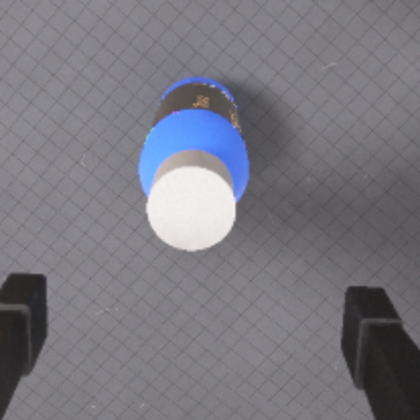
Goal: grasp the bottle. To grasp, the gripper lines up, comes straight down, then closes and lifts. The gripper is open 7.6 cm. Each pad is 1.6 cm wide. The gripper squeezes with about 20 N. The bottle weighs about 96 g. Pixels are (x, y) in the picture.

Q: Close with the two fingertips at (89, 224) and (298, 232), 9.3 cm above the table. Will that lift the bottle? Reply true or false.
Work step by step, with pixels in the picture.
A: Way in: clear.
The fingers overlap it by 2.3 cm from their tips.
They meet a corner or a slope.
That's too steep for friction to hold.
Answer: false
